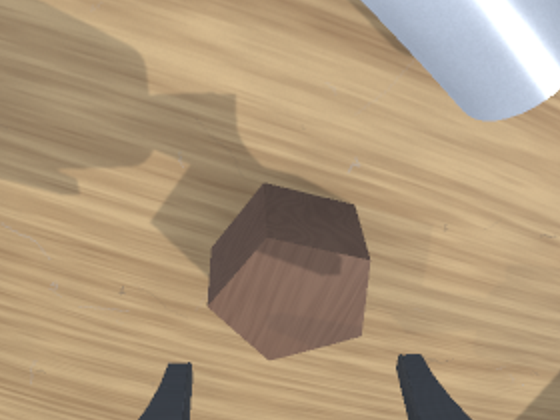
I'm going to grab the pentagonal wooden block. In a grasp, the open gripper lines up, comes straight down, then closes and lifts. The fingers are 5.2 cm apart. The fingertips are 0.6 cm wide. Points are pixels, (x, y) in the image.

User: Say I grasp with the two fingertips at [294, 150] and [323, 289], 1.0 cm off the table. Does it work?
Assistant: No.
